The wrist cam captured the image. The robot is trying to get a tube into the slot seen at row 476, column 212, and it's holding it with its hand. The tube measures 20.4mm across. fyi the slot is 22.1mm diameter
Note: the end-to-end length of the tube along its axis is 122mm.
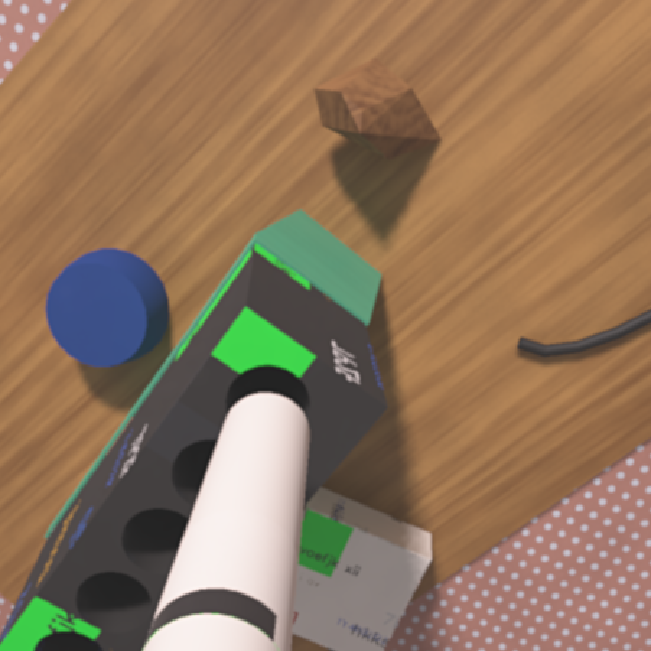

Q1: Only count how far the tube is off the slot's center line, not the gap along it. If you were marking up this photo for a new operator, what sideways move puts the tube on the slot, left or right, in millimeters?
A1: Left, 12.4 mm
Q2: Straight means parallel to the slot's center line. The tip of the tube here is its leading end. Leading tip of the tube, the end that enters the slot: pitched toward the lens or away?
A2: Away
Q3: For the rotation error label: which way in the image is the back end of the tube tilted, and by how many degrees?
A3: Left, 3.8°
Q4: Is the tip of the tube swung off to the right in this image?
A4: Yes.
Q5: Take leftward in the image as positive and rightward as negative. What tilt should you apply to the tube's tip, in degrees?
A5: 3.8°
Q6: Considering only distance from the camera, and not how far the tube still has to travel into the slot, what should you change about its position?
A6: Move it farther from the camera
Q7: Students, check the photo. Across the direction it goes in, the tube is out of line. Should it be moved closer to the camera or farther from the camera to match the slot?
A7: Farther
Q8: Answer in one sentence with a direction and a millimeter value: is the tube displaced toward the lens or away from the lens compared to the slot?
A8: It is displaced 24.2 mm toward the lens.
